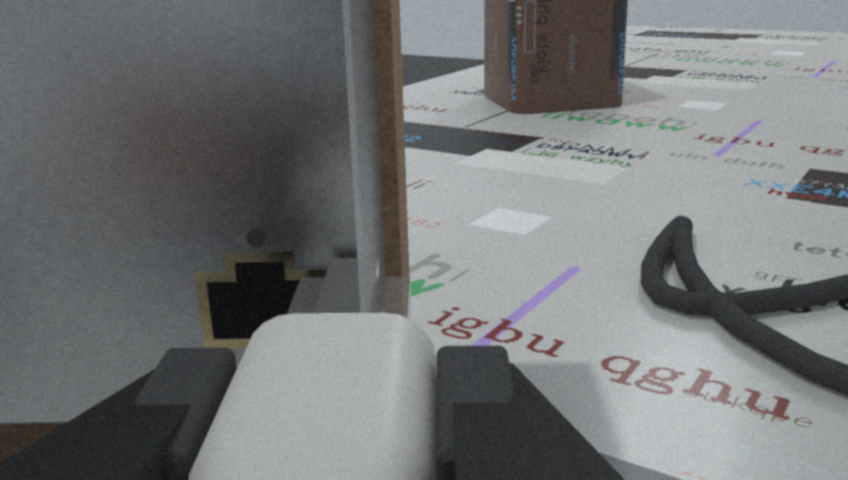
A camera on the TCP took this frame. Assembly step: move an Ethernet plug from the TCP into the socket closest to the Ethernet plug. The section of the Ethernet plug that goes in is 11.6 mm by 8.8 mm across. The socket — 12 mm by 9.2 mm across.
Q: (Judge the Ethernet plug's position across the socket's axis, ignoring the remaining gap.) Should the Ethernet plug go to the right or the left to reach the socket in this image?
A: The left
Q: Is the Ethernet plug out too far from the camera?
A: No
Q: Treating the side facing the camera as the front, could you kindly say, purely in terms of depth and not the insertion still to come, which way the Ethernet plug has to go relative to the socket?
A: Toward the back
